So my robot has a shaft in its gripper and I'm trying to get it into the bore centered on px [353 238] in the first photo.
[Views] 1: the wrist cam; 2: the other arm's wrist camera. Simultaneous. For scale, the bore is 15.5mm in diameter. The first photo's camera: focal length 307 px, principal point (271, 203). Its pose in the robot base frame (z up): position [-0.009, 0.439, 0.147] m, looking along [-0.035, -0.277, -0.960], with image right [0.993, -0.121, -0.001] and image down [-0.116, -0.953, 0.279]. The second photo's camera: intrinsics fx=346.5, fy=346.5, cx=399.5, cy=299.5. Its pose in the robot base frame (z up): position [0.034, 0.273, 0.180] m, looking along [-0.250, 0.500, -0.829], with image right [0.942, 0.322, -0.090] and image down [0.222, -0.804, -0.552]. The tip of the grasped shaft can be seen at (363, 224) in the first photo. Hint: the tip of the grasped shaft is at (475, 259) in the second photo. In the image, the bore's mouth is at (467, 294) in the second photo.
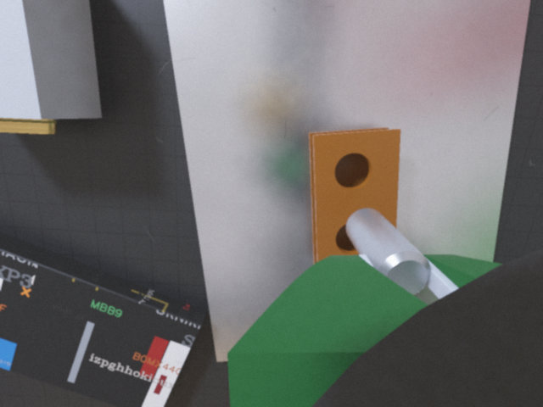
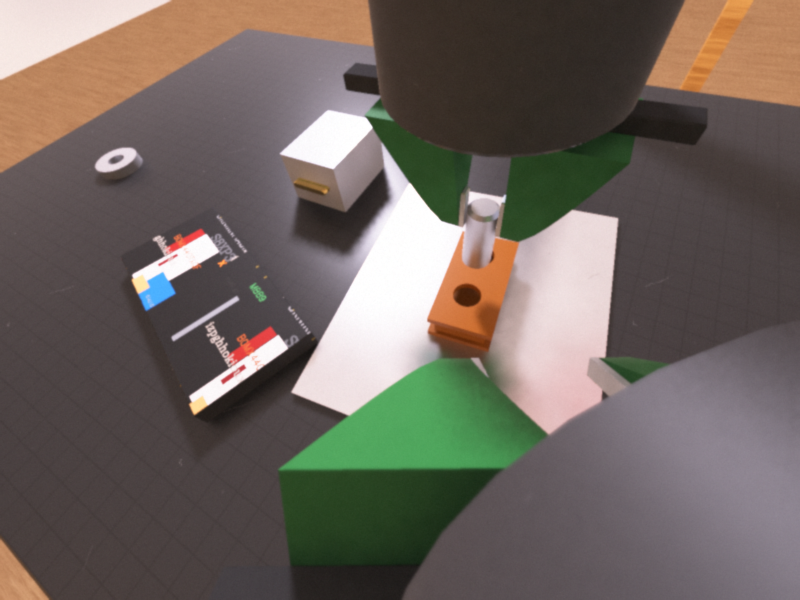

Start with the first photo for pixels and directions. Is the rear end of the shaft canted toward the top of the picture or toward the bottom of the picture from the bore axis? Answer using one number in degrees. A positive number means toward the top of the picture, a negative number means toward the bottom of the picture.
-2
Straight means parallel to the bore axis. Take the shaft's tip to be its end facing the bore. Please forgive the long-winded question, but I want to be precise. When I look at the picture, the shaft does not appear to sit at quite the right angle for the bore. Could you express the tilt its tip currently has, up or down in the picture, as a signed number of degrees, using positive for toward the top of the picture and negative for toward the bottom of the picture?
+2°
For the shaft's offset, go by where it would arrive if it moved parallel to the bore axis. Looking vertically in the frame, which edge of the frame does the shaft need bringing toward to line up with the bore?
The bottom edge
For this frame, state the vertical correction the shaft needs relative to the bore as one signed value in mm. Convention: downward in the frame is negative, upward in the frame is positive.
-12 mm
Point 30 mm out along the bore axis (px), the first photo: (374, 271)
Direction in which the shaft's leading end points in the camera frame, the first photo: [-0.02, -0.32, 0.95]
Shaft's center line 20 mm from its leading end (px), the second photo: (479, 234)
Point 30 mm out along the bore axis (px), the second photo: (471, 259)
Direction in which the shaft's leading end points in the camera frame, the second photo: [0.09, 0.51, 0.85]
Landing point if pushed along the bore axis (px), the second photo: (473, 277)
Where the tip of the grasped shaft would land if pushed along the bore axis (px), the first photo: (353, 212)
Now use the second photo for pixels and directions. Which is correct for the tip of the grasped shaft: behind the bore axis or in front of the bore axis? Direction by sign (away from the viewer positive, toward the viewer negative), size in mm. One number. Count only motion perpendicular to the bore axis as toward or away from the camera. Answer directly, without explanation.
12
